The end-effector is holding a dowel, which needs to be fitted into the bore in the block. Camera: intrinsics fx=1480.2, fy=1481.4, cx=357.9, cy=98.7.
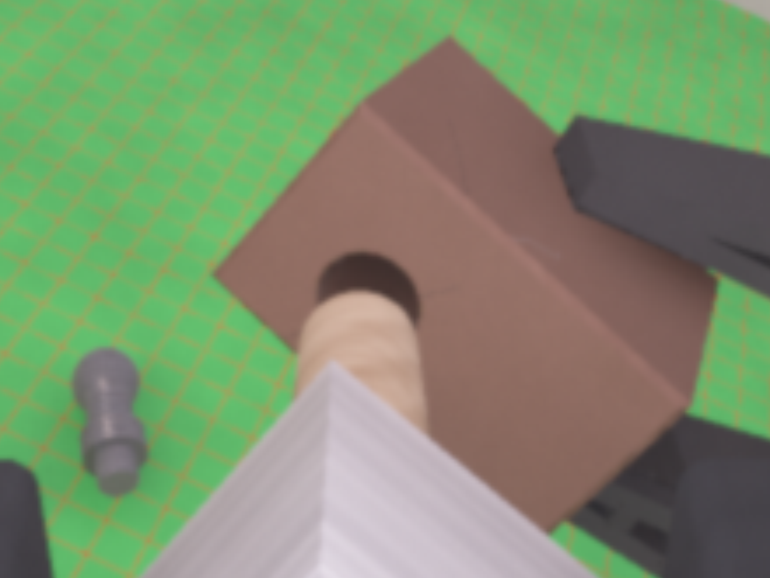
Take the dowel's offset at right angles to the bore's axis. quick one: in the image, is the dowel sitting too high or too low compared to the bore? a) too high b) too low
a
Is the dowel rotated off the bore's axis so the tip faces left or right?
left
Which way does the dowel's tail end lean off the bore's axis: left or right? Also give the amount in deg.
right, 17°
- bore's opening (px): (366,305)
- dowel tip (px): (358,350)
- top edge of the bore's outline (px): (366,253)
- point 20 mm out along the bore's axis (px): (283,404)
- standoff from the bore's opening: 0.0290 m
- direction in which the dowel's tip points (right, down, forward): [0.00, -0.14, 0.99]
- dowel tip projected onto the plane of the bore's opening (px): (467,213)
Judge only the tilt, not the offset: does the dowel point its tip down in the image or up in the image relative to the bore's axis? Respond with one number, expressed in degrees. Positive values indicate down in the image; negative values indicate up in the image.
5
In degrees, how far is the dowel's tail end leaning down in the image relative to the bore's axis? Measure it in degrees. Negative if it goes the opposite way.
-5
